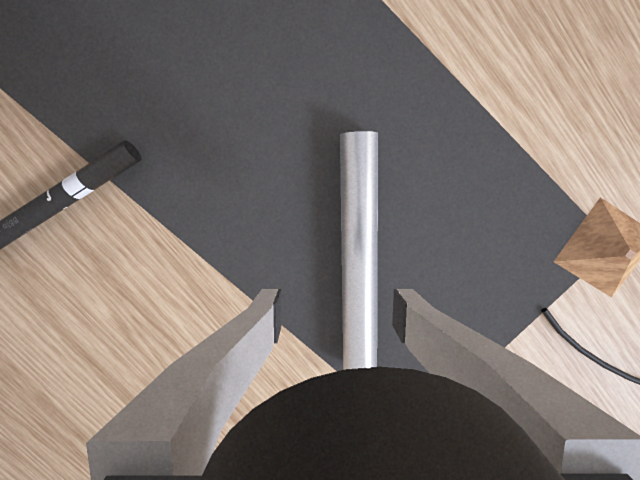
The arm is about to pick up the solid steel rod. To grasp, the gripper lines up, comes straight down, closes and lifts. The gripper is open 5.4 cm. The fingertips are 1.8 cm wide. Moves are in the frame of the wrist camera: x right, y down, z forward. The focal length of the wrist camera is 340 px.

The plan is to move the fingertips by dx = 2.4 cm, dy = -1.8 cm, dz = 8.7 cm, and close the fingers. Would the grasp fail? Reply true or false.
false

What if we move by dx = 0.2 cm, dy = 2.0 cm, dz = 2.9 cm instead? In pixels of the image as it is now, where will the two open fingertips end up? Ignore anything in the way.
(290, 332) and (385, 332)

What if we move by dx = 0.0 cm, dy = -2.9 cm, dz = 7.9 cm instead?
(294, 245) and (369, 245)

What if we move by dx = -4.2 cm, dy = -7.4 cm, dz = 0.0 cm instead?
(195, 155) and (306, 155)

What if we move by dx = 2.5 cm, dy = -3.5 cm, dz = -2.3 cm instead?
(335, 233) and (465, 233)

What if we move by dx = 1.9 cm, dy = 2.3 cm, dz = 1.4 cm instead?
(321, 345) and (423, 345)

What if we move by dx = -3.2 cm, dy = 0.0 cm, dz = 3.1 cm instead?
(232, 296) and (326, 296)

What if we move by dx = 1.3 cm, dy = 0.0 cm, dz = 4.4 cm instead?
(311, 292) and (398, 293)
